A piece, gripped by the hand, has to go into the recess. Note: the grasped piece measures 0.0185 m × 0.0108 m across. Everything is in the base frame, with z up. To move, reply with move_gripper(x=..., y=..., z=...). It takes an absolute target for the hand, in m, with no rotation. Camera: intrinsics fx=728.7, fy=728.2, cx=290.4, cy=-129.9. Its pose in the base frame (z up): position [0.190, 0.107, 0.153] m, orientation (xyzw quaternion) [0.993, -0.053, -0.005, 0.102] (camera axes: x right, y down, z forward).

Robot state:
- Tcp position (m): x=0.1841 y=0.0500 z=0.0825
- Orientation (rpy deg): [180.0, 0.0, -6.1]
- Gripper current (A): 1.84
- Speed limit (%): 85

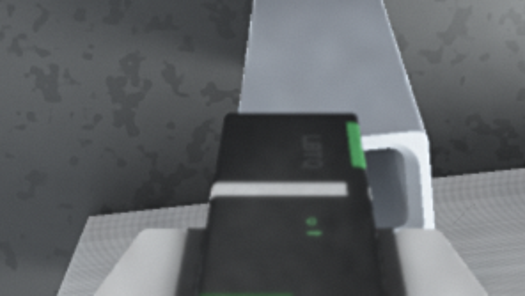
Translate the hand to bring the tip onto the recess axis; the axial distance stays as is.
move_gripper(x=0.1894, y=0.0402, z=0.0825)
